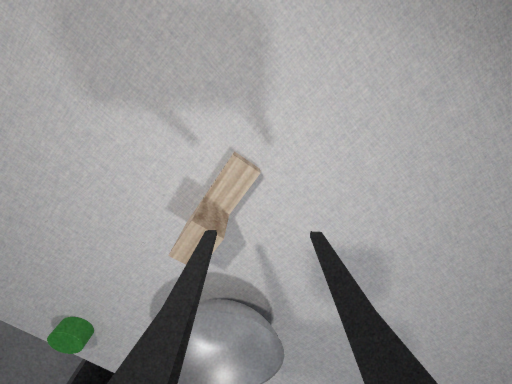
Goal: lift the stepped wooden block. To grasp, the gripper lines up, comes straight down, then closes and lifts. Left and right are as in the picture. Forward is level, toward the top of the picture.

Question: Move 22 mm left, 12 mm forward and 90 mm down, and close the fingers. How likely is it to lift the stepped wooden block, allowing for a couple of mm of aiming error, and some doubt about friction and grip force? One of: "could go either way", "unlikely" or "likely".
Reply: could go either way

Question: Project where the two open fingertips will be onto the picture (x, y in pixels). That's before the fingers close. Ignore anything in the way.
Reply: (208, 169) and (267, 170)

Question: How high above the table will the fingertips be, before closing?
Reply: 8 mm

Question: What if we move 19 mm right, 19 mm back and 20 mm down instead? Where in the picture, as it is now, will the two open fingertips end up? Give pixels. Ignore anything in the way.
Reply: (249, 238) and (327, 239)

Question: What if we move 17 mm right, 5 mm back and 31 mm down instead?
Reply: (245, 214) and (321, 215)

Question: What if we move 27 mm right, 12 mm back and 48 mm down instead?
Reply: (259, 211) and (327, 212)

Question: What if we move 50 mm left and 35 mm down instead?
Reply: (159, 206) and (234, 207)
